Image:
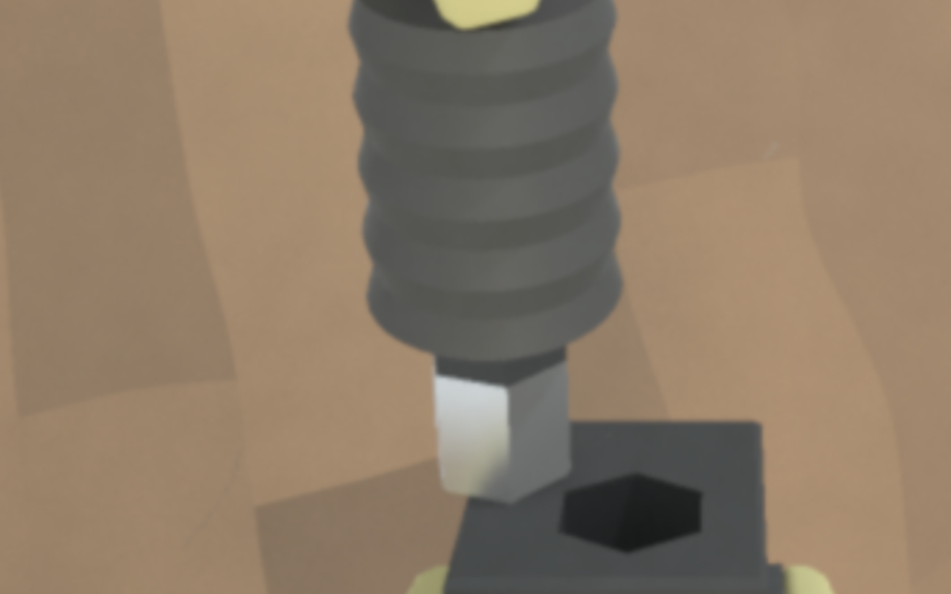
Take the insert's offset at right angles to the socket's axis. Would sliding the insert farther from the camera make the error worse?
Yes

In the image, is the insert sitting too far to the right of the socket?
No

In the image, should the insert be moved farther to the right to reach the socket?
Yes

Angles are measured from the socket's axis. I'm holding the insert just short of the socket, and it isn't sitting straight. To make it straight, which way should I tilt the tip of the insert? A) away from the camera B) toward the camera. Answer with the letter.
B

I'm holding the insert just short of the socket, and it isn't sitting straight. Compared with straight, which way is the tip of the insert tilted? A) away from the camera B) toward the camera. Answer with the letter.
A

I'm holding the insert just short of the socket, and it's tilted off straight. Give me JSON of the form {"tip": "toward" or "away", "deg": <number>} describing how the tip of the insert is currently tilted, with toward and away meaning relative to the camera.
{"tip": "away", "deg": 7.1}

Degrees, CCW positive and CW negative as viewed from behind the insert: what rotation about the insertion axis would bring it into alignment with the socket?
-12.8°

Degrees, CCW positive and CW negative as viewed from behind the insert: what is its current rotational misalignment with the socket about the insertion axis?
12.8°

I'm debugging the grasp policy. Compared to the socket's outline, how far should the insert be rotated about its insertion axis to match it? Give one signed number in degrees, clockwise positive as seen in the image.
12.8°
